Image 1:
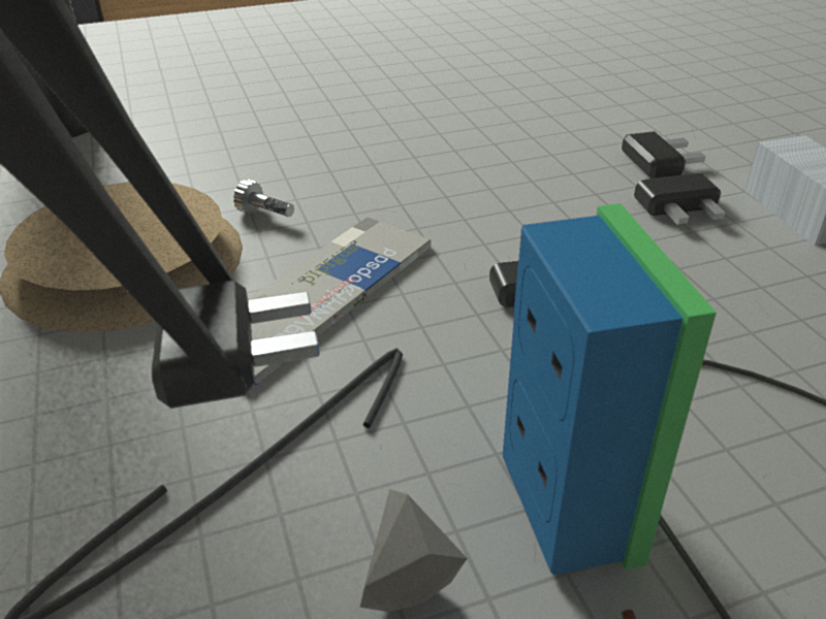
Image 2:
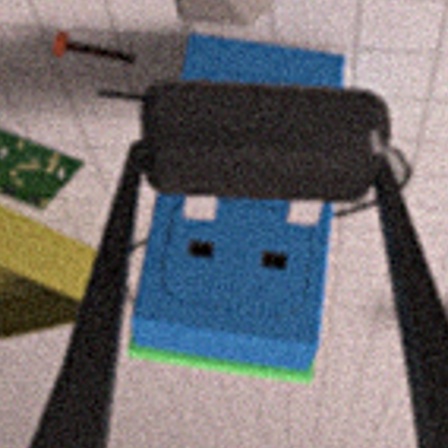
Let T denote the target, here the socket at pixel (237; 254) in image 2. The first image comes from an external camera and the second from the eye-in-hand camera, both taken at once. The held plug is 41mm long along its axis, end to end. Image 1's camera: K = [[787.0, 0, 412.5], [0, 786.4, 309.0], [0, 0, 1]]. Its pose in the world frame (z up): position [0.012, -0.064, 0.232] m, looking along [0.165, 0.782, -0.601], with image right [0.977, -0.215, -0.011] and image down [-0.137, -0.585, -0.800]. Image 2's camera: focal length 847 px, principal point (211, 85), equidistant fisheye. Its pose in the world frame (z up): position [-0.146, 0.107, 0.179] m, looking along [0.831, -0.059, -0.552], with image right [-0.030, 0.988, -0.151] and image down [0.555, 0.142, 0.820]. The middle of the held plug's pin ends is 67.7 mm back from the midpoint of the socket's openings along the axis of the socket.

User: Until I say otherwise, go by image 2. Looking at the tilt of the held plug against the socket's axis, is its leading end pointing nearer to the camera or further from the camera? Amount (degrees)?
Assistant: nearer, 1°

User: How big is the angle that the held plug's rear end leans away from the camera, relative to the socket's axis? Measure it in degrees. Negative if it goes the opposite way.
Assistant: 1

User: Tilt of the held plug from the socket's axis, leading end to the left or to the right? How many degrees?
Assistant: 0°

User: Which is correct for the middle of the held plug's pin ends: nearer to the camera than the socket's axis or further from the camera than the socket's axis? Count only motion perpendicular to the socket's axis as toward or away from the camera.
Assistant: nearer

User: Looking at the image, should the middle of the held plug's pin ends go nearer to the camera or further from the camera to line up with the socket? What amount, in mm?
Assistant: further, 18 mm

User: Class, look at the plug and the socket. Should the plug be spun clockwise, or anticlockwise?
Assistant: clockwise

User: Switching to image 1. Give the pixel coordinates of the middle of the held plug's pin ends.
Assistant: (313, 322)

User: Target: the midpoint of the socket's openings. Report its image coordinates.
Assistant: (543, 342)

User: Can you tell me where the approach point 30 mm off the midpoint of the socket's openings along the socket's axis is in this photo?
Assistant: (447, 356)

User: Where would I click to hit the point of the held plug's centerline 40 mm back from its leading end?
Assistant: (165, 346)

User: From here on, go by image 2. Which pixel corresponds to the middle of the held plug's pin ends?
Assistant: (250, 213)

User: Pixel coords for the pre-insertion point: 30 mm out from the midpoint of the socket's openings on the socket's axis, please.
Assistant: (243, 211)

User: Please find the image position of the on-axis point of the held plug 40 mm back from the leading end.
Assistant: (267, 111)

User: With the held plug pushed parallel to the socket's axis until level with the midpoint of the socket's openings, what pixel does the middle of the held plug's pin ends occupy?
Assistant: (234, 313)

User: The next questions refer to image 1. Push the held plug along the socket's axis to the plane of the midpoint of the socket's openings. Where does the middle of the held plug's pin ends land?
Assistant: (547, 289)
